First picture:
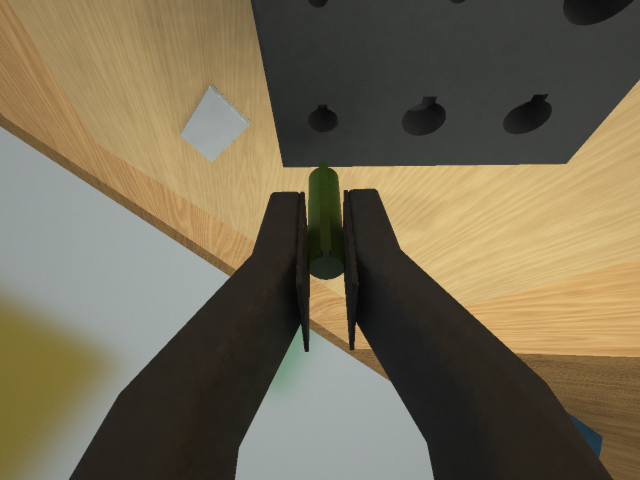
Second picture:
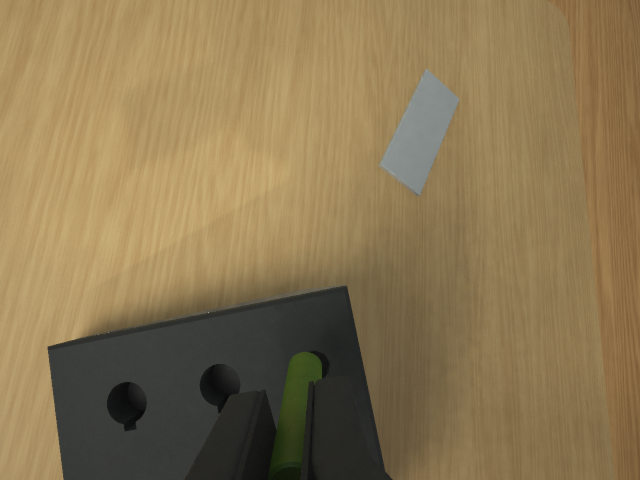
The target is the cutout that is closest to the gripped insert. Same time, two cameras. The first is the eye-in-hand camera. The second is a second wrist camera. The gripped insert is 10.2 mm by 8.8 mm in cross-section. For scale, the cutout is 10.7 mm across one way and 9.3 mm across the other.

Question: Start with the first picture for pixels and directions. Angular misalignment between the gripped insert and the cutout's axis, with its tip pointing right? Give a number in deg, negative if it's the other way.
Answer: -1
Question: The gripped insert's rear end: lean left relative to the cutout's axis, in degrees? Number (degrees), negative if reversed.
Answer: -1
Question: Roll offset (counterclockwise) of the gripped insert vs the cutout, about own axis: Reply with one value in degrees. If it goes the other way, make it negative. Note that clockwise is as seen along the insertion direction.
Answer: 0
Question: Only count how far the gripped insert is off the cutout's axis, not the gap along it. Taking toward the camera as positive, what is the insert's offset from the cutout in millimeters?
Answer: -5.0 mm
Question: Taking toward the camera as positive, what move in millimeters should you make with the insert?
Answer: 5.0 mm
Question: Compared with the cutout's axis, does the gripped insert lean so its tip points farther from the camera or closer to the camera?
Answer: farther
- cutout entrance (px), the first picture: (322, 121)
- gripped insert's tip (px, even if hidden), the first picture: (323, 178)
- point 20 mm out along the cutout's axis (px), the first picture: (321, 173)
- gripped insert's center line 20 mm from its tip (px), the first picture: (325, 223)
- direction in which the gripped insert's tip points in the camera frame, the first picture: [-0.01, -0.69, 0.72]
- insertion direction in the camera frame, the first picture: [0.01, -0.88, 0.48]
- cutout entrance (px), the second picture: (314, 366)
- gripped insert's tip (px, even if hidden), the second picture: (305, 365)
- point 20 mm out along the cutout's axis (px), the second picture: (309, 387)
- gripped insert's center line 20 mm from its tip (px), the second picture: (299, 420)
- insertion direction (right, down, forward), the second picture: [0.05, 0.09, 0.99]
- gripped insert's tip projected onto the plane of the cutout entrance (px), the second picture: (310, 350)
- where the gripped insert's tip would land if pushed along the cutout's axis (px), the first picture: (324, 133)
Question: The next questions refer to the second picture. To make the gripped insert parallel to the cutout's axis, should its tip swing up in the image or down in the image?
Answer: down
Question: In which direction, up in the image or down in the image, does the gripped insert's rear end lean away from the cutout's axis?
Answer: down
